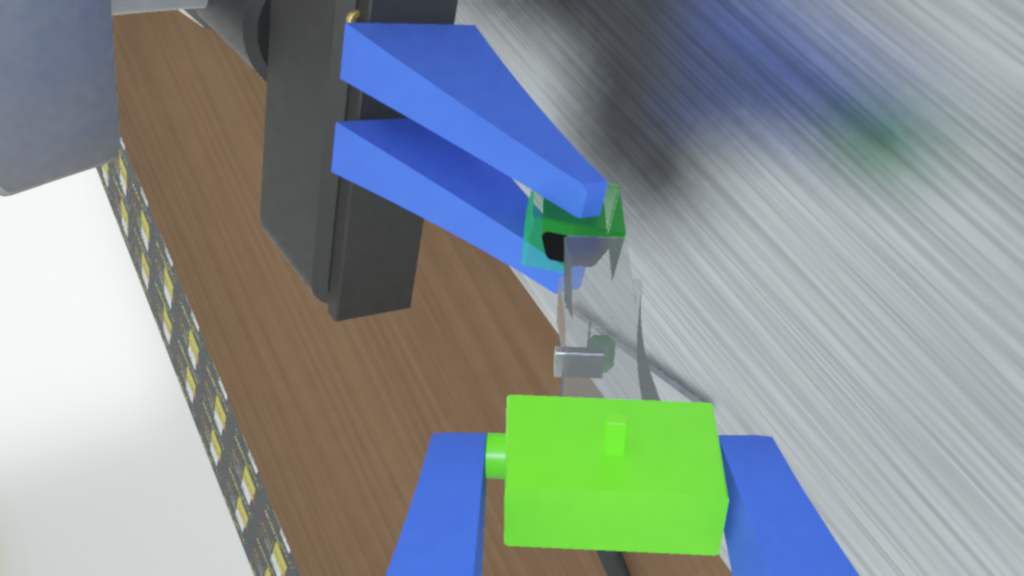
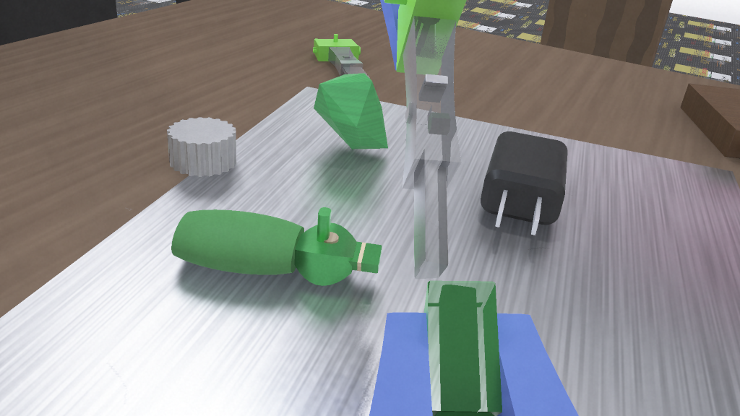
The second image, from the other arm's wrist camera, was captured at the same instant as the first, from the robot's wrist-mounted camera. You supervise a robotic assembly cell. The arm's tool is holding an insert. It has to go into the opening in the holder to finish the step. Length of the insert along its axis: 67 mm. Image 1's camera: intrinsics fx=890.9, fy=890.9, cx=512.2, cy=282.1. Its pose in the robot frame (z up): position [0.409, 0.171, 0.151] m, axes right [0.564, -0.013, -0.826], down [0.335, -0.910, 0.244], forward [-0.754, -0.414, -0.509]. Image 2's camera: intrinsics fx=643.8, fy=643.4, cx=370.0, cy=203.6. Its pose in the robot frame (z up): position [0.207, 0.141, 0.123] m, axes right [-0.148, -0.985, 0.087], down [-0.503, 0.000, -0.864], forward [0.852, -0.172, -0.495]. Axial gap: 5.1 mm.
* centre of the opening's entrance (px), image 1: (573, 250)
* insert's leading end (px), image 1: (594, 246)
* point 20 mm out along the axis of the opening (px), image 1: (574, 306)
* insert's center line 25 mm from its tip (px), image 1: (600, 322)
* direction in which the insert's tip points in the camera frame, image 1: [0.05, -0.50, 0.87]
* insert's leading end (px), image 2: (431, 271)
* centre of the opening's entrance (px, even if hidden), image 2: (457, 294)
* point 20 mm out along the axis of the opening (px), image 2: (453, 187)
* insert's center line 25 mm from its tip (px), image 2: (430, 146)
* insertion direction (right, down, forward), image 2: [-0.02, 0.92, -0.39]
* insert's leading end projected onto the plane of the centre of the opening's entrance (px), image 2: (432, 299)
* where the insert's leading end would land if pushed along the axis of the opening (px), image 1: (594, 234)
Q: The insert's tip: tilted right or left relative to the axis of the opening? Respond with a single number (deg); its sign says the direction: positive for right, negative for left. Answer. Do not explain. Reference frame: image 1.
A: 0.0
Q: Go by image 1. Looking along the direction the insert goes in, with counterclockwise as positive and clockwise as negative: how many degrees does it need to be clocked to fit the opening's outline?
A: -10.0°
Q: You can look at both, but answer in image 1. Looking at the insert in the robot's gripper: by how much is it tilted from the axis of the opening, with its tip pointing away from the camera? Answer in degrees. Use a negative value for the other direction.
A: 0.0
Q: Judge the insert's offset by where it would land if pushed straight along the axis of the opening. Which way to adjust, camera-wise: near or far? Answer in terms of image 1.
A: Far.
